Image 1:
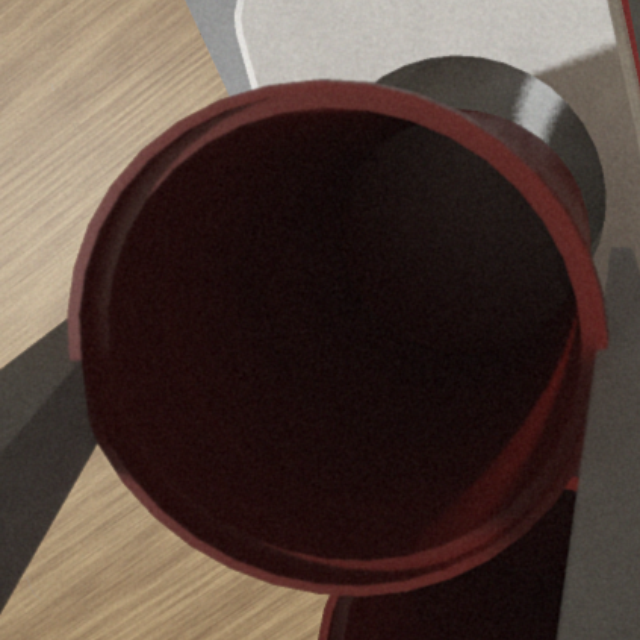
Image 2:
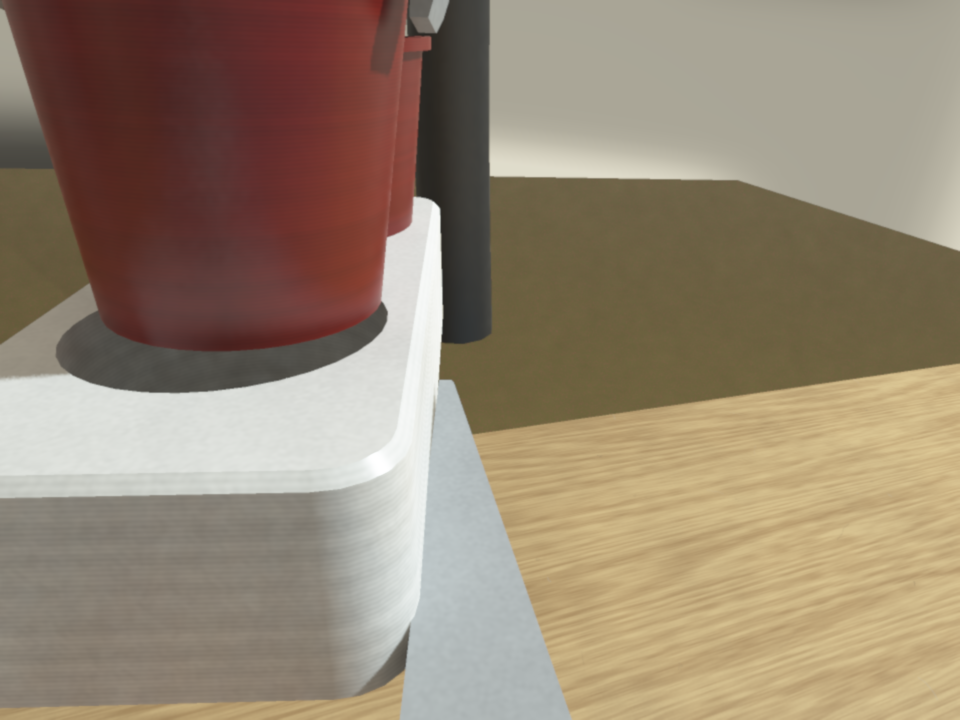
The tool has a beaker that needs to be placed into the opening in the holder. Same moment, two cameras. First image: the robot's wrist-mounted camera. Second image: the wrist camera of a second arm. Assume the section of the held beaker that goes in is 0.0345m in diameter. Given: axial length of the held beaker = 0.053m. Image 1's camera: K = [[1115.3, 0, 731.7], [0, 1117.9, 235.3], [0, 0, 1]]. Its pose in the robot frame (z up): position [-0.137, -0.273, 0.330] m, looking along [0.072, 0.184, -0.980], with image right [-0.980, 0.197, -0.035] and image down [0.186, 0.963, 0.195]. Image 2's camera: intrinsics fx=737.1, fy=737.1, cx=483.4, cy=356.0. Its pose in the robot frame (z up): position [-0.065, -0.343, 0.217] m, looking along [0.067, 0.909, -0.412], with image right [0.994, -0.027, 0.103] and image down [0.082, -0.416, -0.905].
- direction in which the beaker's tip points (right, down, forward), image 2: [-0.04, 0.91, 0.41]

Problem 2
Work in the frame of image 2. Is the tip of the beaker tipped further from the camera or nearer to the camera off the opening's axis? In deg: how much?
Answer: further, 1 degree

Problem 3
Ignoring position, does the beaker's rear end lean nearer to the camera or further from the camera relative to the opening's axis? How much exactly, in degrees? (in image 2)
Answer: nearer, 1 degree
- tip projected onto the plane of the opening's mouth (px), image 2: (249, 308)
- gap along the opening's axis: 0.002 m
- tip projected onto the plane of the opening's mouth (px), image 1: (465, 234)
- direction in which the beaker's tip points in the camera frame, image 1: [-0.03, -0.19, 0.98]
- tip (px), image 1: (463, 236)
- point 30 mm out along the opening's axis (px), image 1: (418, 240)
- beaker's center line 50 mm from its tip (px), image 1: (351, 339)
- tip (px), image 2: (247, 297)
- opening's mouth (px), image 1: (463, 199)
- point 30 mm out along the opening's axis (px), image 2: (191, 63)

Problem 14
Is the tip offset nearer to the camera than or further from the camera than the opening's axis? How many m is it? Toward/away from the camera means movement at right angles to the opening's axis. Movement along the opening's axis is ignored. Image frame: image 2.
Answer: further, 0.004 m

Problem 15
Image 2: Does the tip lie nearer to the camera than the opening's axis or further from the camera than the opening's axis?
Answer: further
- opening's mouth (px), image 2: (231, 322)
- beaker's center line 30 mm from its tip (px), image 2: (223, 47)
